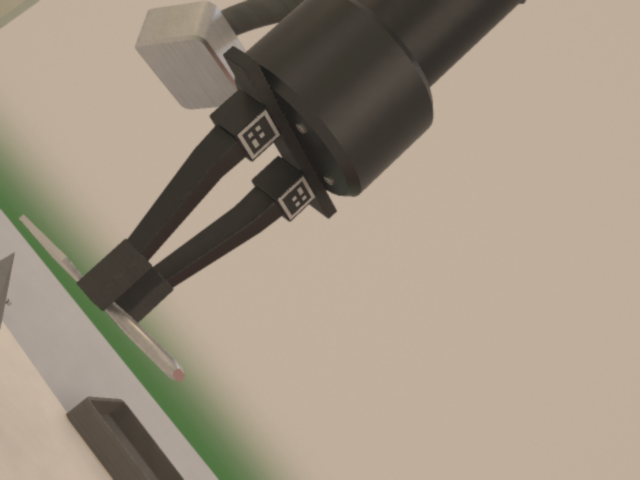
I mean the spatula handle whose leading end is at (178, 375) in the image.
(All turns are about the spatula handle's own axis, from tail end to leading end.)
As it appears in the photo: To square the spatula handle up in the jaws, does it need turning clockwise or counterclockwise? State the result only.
Counterclockwise
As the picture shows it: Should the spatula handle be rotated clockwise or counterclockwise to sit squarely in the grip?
Counterclockwise
